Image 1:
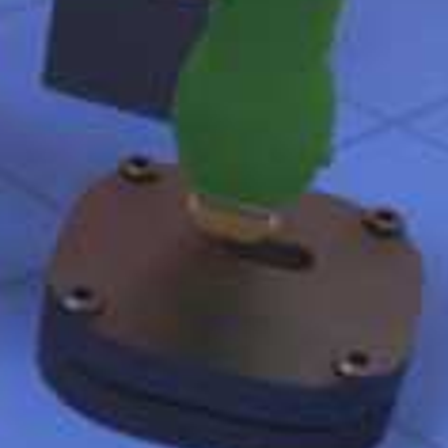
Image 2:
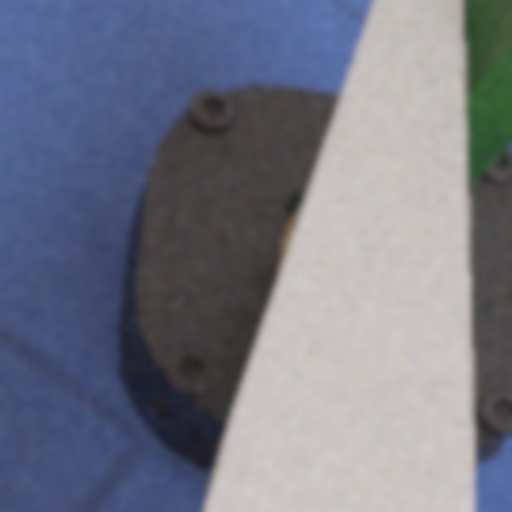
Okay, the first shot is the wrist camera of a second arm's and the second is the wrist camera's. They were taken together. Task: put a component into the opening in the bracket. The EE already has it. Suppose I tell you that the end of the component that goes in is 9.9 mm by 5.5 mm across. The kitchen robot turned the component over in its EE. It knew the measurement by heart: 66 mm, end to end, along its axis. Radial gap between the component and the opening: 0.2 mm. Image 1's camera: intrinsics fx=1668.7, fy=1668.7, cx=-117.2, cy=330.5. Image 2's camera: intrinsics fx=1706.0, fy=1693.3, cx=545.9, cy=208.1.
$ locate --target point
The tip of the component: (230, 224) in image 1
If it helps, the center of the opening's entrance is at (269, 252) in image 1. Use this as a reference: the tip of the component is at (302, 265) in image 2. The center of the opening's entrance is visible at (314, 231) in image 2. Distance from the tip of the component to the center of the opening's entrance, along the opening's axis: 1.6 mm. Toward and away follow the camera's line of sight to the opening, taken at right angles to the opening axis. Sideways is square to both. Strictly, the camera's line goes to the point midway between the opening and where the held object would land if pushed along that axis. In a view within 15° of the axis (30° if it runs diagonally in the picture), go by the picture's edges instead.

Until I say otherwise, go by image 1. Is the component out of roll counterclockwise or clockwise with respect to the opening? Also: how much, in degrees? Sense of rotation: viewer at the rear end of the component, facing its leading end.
clockwise, 5.5 deg
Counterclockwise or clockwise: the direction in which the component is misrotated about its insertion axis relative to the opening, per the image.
clockwise
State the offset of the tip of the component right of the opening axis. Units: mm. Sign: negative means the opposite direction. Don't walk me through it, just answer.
-5
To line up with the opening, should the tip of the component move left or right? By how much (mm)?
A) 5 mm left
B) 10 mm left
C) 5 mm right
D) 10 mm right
C
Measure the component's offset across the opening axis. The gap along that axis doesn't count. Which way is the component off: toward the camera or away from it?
Away from the camera, 2 mm.
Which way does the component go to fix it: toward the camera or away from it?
Toward the camera, 2 mm.
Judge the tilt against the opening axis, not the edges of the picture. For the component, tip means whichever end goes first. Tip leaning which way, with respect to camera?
Away from the camera.
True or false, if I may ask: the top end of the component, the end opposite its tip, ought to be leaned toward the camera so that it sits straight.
False
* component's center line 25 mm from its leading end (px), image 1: (269, 41)
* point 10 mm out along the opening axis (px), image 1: (287, 175)
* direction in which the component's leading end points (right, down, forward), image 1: [-0.01, 0.71, 0.71]
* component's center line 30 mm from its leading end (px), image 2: (451, 109)
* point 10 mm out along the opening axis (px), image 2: (342, 180)
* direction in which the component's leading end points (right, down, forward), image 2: [-0.52, 0.46, 0.72]
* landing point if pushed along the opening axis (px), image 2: (297, 272)
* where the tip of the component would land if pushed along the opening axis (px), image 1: (227, 235)
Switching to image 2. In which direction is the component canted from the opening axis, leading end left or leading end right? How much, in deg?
left, 9.0 deg
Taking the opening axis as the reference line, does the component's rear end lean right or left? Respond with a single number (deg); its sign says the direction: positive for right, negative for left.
9.0
